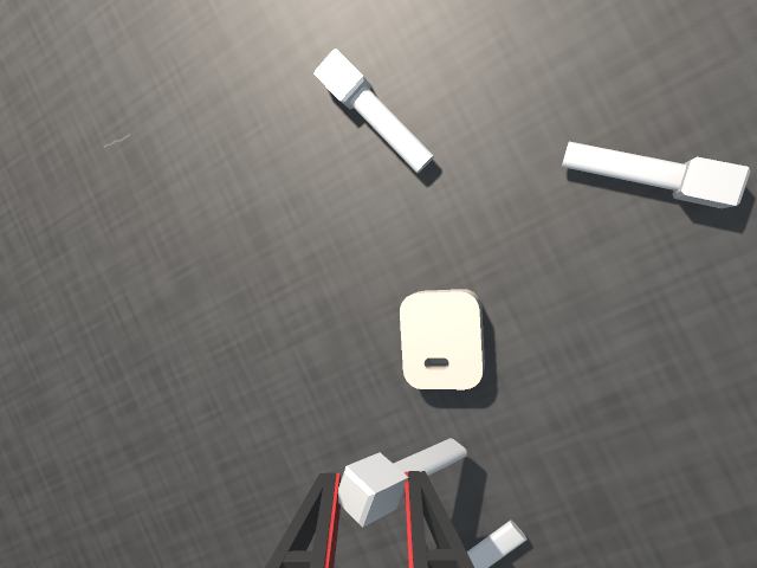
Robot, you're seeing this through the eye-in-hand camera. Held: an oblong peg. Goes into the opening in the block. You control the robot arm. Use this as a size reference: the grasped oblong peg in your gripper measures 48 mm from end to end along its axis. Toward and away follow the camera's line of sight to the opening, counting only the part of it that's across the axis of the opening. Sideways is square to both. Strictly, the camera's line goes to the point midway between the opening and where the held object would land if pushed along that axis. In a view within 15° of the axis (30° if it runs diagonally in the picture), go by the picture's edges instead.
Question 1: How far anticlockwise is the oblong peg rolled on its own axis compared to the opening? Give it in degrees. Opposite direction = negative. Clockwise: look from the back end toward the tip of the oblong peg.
-26

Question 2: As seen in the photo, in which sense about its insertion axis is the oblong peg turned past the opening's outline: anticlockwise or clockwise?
clockwise

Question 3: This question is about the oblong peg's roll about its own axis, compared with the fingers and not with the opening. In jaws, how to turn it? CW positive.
-26°

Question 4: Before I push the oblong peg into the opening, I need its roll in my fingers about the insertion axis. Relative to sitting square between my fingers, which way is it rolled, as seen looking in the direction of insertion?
Clockwise

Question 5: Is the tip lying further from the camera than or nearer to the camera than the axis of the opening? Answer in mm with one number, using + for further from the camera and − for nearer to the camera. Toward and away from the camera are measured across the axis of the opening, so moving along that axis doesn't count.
22

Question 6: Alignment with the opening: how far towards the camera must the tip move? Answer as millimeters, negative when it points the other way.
22

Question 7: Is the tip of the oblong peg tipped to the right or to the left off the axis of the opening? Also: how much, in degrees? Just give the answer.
Right, 25°

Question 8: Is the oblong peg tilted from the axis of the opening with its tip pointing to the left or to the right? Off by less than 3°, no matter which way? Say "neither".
Right

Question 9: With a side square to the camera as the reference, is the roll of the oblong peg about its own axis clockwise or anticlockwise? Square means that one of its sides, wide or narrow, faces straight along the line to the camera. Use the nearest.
Anticlockwise
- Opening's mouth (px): (436, 363)
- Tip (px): (456, 447)
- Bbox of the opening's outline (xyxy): [424, 357, 449, 369]
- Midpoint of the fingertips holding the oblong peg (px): (372, 483)
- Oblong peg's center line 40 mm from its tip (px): (373, 487)
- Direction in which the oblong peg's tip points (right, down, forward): [0.67, -0.04, 0.74]

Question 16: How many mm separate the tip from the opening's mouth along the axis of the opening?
Unclear when looking along the axis: roughly 0 to 15 mm. A look from the side would help.
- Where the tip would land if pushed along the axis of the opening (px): (457, 445)
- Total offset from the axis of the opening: 27 mm
